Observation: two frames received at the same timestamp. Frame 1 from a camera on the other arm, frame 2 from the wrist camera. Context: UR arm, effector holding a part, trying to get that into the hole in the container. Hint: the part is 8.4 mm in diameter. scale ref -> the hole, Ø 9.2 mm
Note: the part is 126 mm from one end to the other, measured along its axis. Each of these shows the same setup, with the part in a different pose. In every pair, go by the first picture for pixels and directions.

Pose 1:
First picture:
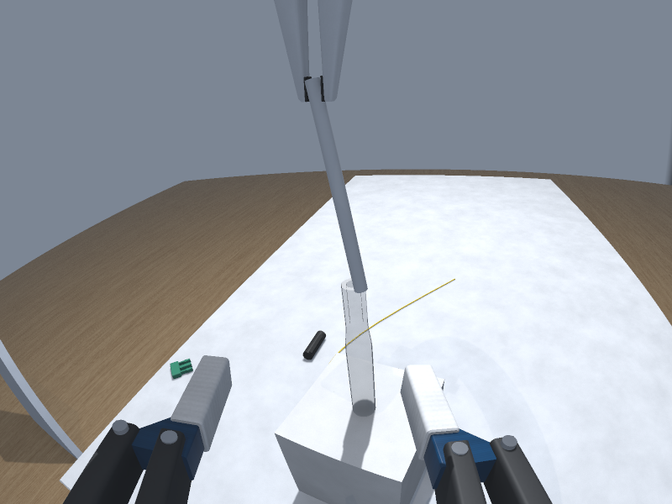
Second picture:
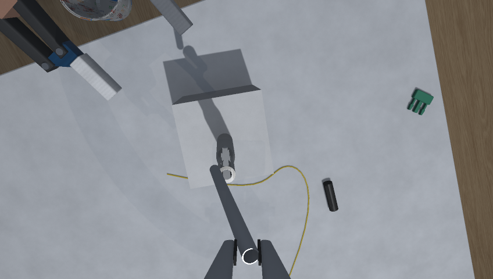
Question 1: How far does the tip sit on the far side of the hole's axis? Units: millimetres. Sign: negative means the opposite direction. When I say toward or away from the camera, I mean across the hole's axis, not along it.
-10.8
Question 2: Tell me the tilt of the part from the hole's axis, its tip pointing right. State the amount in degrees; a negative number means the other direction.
7
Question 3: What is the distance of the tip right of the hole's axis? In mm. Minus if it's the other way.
4.7
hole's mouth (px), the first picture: (353, 283)
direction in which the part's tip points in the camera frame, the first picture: [0.22, 0.92, 0.33]

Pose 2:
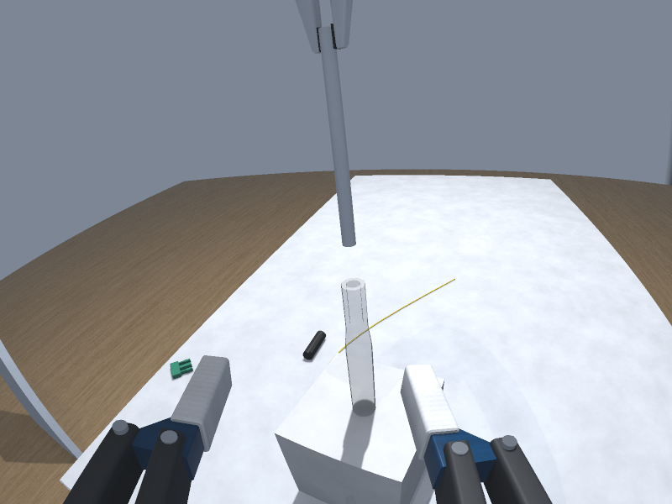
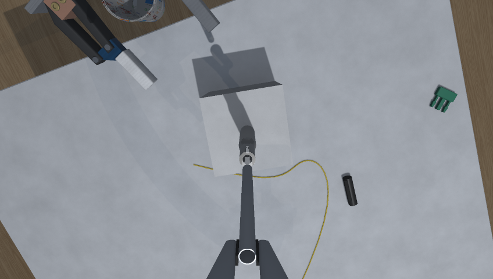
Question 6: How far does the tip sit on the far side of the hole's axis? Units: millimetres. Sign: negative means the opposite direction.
0.0
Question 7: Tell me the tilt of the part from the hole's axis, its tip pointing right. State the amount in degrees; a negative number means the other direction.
0
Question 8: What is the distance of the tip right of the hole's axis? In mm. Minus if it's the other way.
0.0
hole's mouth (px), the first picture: (353, 283)
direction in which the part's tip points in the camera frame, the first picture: [0.10, 0.90, 0.43]

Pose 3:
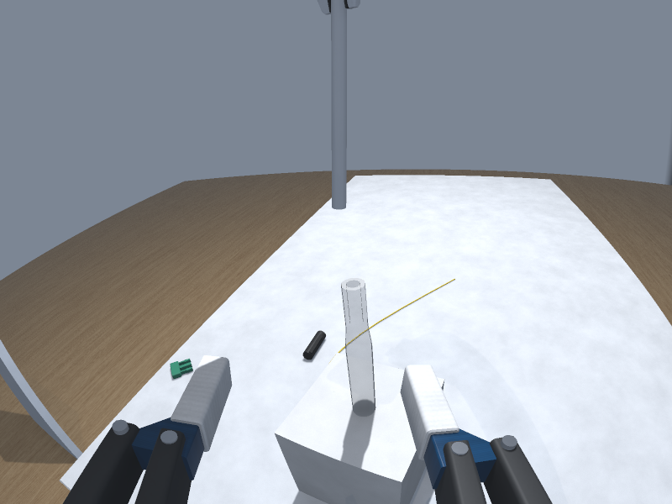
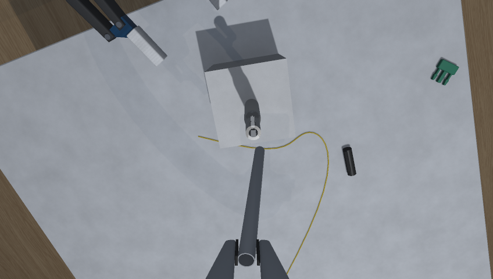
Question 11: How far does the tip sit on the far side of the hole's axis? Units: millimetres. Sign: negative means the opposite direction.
2.5
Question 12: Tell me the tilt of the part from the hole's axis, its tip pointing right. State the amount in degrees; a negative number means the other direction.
-6
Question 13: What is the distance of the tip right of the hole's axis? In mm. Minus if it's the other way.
-3.7
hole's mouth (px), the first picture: (353, 283)
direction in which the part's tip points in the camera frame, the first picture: [0.00, 0.90, 0.44]
